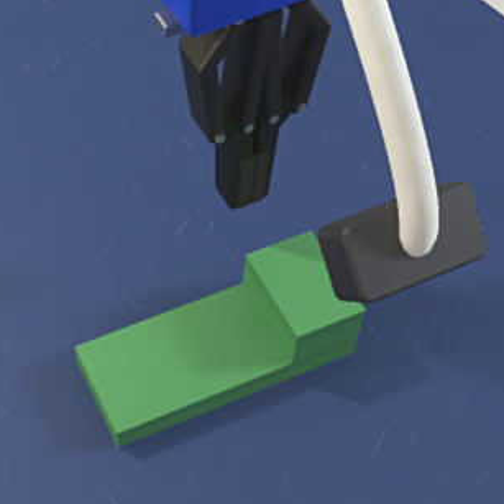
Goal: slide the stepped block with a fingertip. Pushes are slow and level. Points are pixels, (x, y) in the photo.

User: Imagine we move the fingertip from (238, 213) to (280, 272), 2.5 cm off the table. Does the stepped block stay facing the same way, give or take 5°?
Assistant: No.
